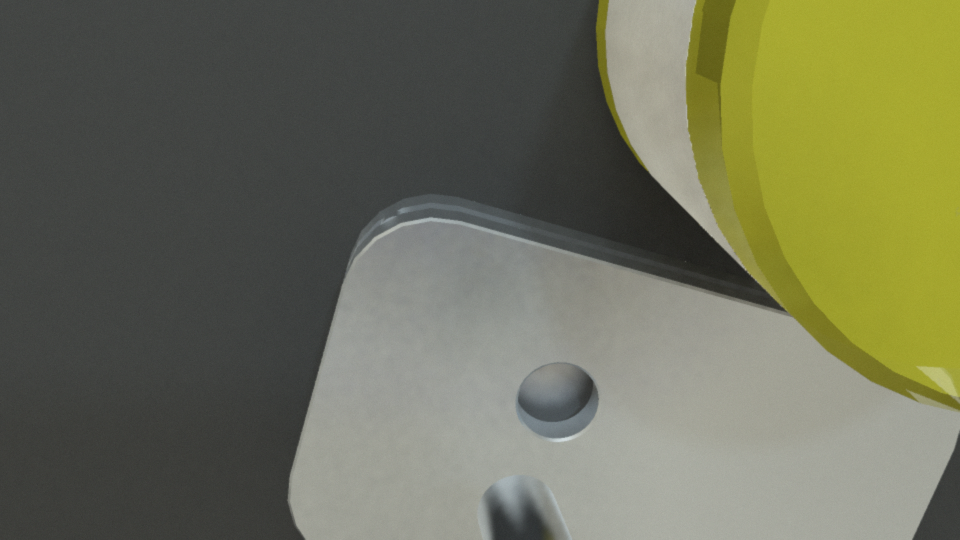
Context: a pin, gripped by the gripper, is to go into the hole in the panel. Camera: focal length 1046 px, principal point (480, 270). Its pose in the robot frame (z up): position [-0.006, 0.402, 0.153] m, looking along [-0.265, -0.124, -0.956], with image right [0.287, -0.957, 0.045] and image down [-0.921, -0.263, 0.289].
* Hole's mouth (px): (558, 402)
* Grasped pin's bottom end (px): (516, 511)
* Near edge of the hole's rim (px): (550, 365)
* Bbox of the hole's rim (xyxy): [518, 364, 599, 439]
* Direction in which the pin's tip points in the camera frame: [-0.13, -0.28, 0.95]
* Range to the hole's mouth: 15.2 cm
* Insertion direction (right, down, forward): [-0.04, -0.29, 0.96]
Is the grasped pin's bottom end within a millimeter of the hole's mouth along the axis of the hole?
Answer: No
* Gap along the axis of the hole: 32 mm
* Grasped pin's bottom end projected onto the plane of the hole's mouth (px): (499, 397)
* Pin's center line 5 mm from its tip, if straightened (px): (520, 534)
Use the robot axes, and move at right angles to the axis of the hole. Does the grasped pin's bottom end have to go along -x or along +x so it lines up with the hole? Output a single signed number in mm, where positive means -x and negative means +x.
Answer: -1
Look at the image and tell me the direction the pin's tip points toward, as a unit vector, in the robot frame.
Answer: [-0.04, 0.08, -1.00]
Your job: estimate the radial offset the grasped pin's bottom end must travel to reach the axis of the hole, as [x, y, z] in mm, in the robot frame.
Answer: [1.5, -8.5, 0.0]
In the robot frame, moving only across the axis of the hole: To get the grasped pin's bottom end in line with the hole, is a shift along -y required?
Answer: Yes
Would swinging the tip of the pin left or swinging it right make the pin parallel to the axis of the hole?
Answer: Right
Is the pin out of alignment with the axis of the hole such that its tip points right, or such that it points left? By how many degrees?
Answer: Left, 5°
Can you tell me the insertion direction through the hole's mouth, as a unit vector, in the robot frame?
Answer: [0.00, 0.00, -1.00]
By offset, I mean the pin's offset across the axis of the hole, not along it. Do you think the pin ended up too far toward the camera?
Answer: Yes
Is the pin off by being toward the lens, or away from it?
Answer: Toward the lens, 3 mm.
